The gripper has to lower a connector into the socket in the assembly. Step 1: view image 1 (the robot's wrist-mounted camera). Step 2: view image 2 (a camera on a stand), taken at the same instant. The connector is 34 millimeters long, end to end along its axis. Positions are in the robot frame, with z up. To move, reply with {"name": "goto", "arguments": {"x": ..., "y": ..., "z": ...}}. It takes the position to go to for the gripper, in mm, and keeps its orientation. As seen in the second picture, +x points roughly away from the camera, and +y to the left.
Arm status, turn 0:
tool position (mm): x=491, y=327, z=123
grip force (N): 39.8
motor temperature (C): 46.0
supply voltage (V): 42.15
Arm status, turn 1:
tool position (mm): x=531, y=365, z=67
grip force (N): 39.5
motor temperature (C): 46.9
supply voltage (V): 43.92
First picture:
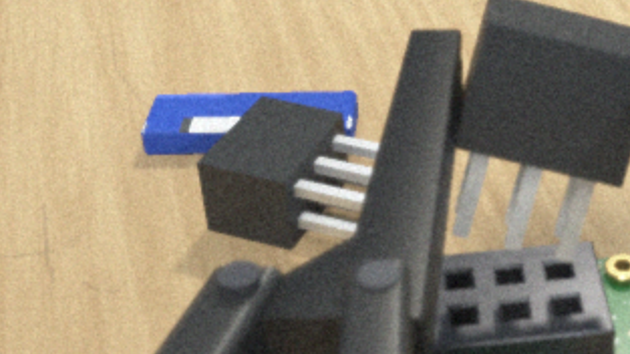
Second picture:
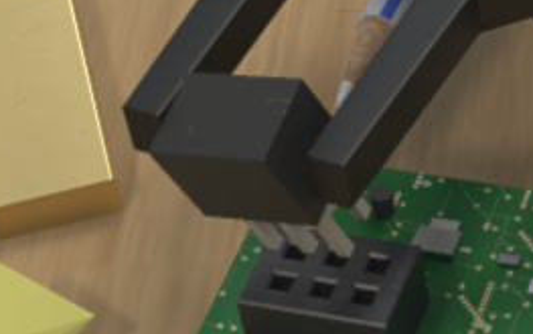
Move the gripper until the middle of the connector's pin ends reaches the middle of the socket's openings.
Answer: {"name": "goto", "arguments": {"x": 531, "y": 365, "z": 56}}

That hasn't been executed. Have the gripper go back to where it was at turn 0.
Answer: {"name": "goto", "arguments": {"x": 491, "y": 327, "z": 123}}

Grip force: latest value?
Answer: 39.5 N
